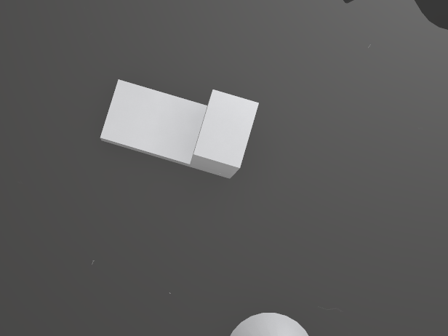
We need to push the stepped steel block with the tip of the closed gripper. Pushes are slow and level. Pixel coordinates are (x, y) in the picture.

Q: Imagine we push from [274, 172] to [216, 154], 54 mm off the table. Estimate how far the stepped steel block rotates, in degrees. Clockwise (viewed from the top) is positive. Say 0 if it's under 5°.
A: 14
